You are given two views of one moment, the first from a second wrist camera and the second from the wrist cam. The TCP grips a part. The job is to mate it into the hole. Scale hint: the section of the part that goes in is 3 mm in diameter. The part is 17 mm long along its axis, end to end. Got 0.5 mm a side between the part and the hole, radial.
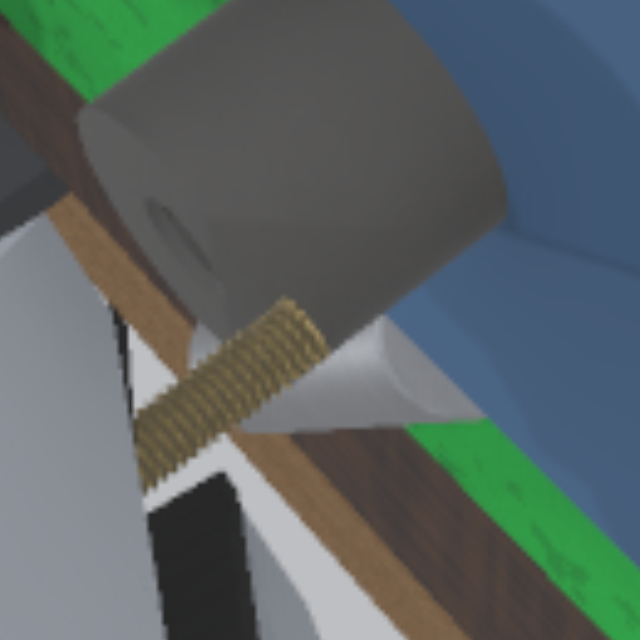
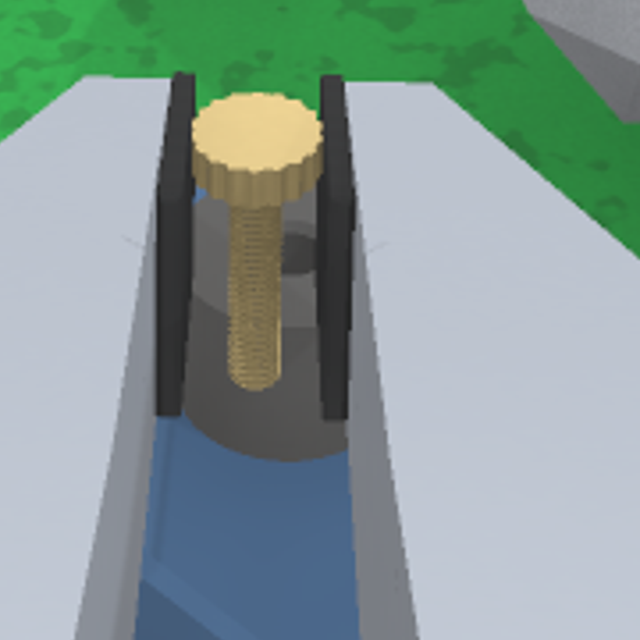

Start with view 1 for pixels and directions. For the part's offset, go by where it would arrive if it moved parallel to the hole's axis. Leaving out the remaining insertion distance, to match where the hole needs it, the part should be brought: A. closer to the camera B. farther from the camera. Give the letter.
B
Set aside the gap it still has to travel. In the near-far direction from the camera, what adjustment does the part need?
Move it farther from the camera.
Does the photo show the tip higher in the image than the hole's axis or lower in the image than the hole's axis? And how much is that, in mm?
5.5 mm lower
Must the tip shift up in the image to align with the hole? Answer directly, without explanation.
Yes
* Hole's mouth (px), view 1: (183, 247)
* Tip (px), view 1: (307, 326)
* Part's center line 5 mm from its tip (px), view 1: (205, 404)
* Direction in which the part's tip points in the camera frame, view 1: [0.79, -0.59, 0.16]
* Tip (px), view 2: (254, 373)
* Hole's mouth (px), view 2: (290, 247)
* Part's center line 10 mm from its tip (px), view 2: (255, 239)
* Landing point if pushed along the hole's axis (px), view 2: (254, 375)
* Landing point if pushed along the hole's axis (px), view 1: (311, 323)
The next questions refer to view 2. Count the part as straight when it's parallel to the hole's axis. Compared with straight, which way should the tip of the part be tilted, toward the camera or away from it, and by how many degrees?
Away from the camera, 2.2°
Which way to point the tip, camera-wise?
Away from the camera.
